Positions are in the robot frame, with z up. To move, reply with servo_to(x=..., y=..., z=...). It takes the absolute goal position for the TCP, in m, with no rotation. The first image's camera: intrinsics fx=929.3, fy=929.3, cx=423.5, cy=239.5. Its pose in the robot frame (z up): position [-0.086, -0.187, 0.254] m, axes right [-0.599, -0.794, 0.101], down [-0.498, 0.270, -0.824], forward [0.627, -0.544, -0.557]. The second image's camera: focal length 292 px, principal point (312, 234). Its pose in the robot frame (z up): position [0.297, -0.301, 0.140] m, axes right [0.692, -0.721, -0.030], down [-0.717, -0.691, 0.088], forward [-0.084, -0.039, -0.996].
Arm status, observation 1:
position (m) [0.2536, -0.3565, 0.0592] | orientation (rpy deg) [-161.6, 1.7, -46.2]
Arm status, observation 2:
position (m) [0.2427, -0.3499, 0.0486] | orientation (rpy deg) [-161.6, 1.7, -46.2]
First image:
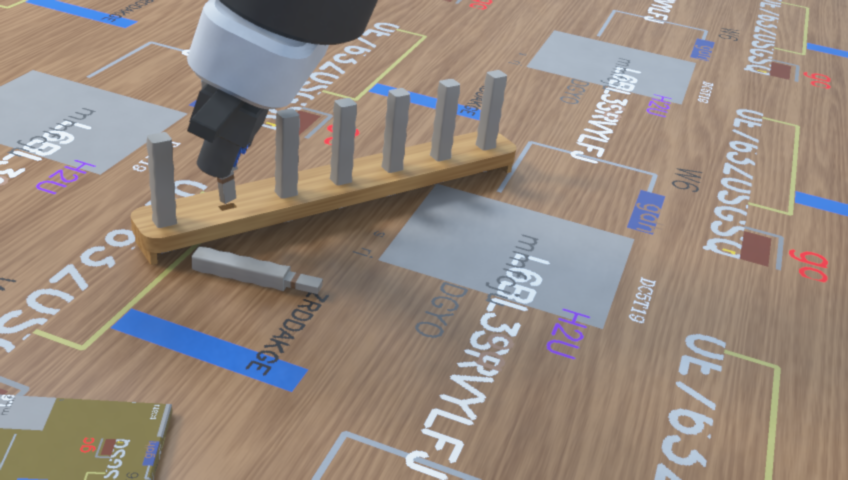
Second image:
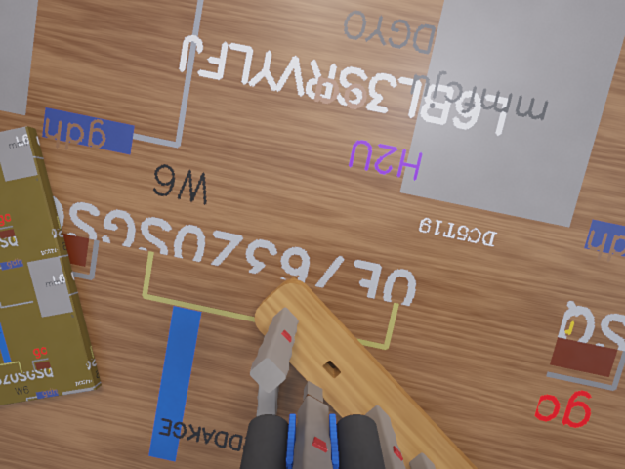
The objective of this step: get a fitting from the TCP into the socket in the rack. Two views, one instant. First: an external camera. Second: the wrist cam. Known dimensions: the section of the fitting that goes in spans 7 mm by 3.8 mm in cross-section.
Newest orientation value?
[-161.6, 1.7, -46.2]
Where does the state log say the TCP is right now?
[0.2427, -0.3499, 0.0486]
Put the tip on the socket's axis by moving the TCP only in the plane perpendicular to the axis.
servo_to(x=0.2506, y=-0.3534, z=0.0486)
